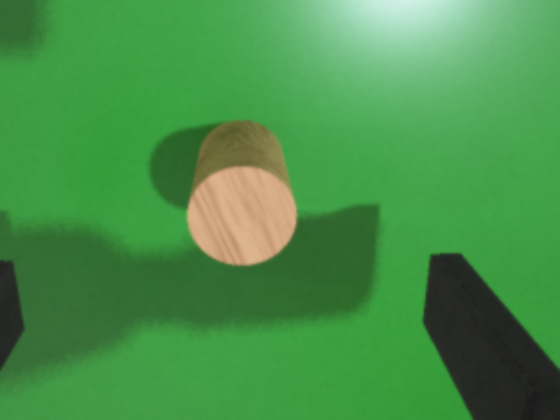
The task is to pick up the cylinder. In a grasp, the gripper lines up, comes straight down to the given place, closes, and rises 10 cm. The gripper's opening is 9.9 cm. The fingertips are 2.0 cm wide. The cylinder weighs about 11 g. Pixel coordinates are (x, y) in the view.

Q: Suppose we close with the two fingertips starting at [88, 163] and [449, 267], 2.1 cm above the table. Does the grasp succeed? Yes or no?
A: Yes
